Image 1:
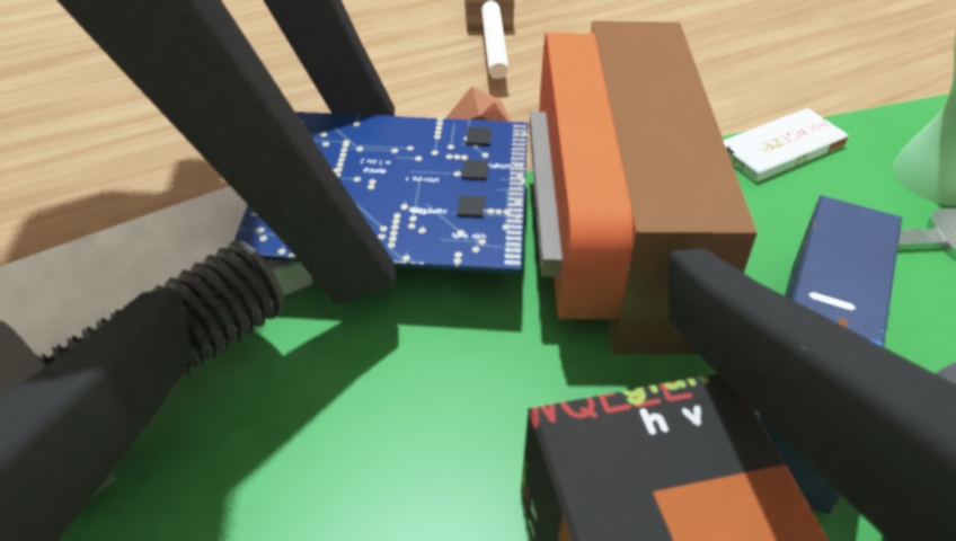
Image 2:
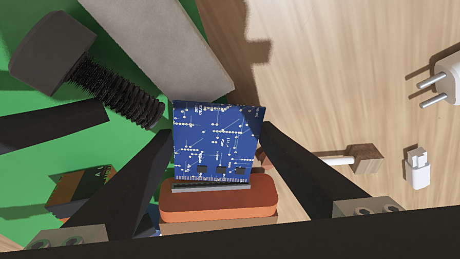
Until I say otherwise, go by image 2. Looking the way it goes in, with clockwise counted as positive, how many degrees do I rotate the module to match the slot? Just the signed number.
-3
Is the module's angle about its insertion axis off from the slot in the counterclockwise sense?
No.
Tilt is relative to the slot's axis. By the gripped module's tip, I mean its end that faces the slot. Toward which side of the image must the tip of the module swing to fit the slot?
Right
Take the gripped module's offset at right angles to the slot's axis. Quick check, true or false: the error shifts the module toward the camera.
False
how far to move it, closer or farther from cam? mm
closer, 1.8 mm
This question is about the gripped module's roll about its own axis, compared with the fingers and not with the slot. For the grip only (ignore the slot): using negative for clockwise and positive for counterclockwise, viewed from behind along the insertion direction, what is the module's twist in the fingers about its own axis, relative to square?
-3°
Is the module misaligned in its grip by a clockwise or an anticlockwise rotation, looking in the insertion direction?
Clockwise
